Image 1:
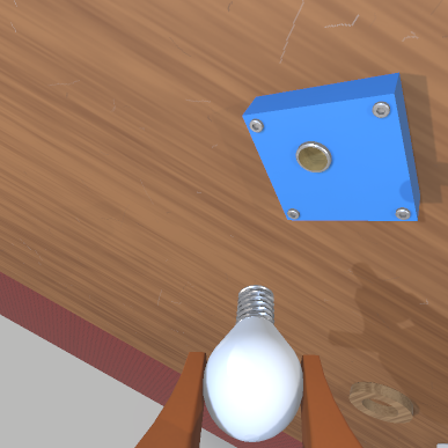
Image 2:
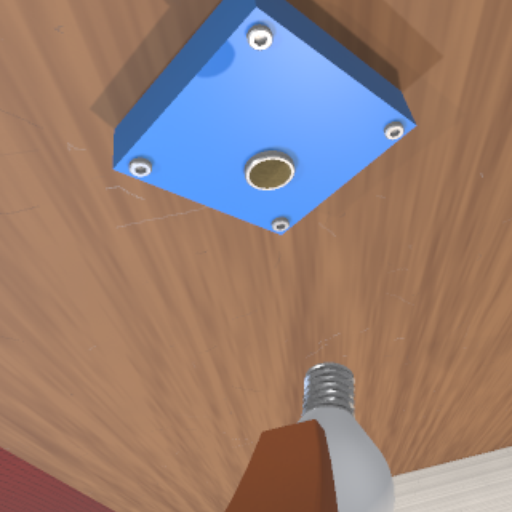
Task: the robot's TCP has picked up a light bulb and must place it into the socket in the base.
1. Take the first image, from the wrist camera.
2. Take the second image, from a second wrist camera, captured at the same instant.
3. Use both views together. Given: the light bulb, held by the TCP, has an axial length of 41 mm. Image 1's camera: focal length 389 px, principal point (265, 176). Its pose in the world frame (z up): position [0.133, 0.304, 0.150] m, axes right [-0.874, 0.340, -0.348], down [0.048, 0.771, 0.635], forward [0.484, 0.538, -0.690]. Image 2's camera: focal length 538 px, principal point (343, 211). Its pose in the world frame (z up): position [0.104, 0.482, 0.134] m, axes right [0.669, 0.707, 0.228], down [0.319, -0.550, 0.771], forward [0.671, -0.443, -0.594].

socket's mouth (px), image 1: (312, 159)
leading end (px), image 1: (256, 295)
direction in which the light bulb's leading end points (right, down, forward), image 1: [0.01, -0.59, 0.80]
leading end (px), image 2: (329, 376)
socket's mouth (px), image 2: (270, 174)
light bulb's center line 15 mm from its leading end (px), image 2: (327, 435)
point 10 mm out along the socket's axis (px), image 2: (275, 198)
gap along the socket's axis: 68 mm
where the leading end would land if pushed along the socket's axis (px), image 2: (283, 168)
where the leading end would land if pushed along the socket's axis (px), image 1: (311, 166)

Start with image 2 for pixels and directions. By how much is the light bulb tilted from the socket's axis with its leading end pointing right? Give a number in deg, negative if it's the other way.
12.4

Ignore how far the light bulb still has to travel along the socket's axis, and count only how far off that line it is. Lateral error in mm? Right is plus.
4 mm

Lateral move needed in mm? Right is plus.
-4 mm

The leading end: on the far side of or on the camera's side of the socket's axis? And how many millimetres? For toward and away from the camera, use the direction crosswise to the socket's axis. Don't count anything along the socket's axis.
camera's side, 1 mm

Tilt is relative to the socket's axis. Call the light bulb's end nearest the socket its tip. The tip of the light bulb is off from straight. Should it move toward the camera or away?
toward

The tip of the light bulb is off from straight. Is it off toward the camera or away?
away

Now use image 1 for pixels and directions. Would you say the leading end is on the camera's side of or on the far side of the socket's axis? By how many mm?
far side, 4 mm

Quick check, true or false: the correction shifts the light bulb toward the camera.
True
